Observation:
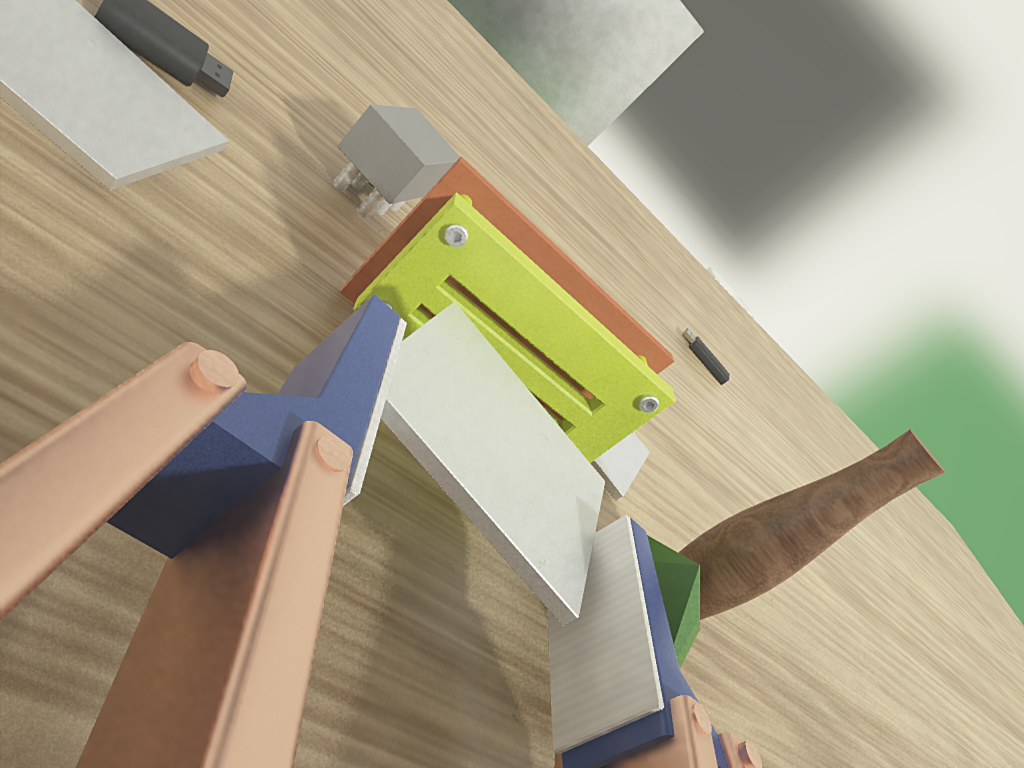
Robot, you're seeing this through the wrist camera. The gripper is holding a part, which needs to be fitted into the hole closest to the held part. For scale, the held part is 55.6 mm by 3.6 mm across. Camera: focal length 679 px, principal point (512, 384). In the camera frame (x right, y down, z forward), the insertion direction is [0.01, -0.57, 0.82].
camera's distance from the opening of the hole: 17.8 cm
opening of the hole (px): (525, 349)

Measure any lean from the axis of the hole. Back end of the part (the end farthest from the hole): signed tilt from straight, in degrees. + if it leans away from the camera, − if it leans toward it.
-15°

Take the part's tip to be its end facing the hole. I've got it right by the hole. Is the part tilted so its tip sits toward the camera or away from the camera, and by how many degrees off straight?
Tip away from the camera, 15°
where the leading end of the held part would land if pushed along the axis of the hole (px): (525, 349)
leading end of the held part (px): (526, 397)
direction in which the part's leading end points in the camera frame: [0.22, -0.34, 0.92]

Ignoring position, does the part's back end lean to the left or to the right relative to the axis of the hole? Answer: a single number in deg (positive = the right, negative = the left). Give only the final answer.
-12

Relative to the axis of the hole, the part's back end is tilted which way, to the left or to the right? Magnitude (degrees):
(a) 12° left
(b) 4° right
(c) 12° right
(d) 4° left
a

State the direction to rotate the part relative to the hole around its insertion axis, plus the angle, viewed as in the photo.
counterclockwise, 4°
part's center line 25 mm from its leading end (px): (501, 441)
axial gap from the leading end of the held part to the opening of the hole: 21.3 mm
